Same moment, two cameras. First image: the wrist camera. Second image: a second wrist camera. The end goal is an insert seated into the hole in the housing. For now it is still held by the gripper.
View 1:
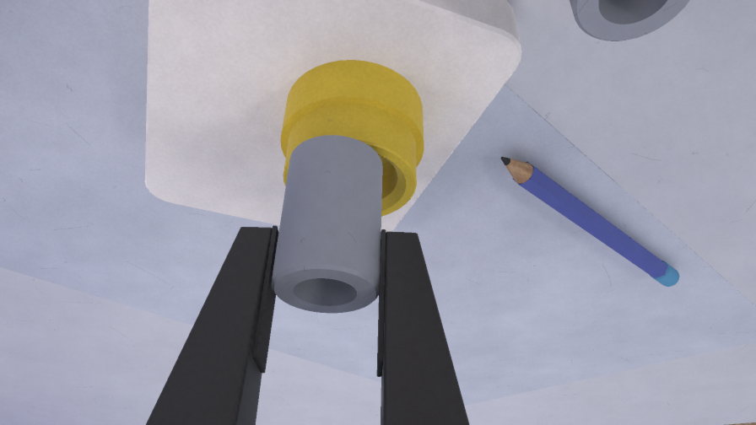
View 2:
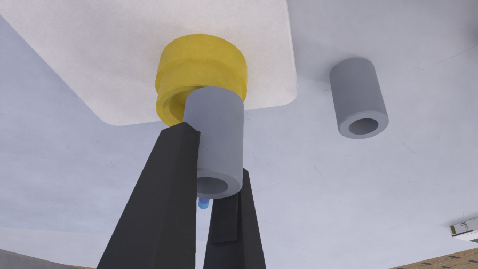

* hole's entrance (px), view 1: (350, 184)
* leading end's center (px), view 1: (336, 166)
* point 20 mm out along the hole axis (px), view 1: (345, 258)
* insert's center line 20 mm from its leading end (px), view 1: (329, 243)
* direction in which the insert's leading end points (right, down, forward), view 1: [0.02, -0.83, 0.56]
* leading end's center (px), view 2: (214, 106)
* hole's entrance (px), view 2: (198, 113)
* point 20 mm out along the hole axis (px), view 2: (193, 160)
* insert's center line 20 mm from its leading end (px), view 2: (210, 155)
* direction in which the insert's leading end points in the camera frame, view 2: [0.02, -0.83, 0.56]
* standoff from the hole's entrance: 2.1 mm
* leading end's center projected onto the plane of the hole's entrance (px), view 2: (215, 101)
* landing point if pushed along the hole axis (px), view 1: (336, 159)

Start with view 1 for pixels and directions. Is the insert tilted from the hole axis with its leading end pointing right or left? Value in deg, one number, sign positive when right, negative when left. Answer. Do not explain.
0

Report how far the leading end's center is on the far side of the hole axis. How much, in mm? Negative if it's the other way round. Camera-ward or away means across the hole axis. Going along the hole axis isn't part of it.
-9.4

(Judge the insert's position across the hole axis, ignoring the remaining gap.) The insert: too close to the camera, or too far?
Too close

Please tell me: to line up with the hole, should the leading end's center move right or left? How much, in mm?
3.5 mm right

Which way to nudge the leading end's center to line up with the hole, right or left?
right

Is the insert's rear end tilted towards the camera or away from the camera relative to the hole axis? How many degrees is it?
0°
